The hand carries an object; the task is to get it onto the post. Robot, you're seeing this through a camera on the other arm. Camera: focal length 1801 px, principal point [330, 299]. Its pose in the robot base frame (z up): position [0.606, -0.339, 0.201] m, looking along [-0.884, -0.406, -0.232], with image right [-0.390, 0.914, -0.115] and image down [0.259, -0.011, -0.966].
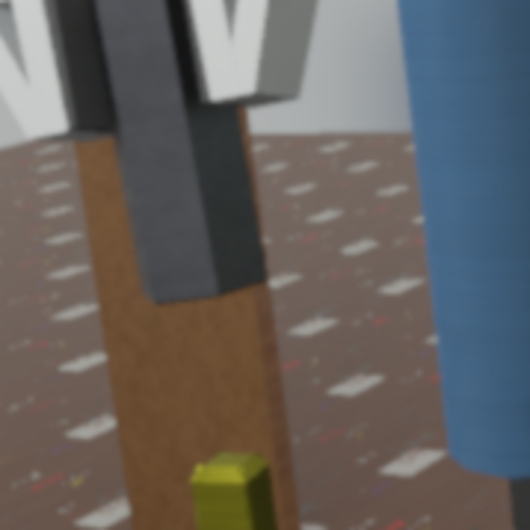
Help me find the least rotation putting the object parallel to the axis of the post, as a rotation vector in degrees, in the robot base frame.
[-4, 2, 0]
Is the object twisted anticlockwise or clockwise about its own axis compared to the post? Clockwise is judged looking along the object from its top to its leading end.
anticlockwise
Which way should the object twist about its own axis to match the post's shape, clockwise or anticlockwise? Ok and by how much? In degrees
8 degrees clockwise
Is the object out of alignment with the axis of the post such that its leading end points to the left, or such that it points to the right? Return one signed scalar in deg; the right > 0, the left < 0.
3
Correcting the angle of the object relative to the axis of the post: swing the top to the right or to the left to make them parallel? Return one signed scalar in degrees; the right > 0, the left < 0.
3
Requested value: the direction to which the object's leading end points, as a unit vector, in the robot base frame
[0.04, 0.08, -1.00]
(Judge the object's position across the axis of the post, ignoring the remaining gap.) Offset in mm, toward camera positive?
3.7 mm
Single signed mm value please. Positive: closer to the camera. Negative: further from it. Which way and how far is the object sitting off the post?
3.7
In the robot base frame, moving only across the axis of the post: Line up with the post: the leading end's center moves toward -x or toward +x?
-x
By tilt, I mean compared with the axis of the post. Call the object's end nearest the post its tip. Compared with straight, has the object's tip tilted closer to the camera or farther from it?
Closer to the camera.
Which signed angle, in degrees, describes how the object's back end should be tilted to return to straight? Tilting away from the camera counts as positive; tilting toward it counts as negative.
-4°
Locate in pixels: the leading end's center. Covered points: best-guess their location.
[205, 289]
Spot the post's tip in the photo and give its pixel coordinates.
[229, 460]
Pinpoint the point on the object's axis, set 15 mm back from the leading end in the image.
[177, 139]
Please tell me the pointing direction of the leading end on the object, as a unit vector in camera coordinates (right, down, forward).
[0.17, 0.97, 0.17]
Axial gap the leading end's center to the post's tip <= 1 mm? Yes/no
no
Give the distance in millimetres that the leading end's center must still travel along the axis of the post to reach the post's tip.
18.9 mm
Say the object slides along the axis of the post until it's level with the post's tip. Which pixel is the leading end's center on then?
[230, 471]
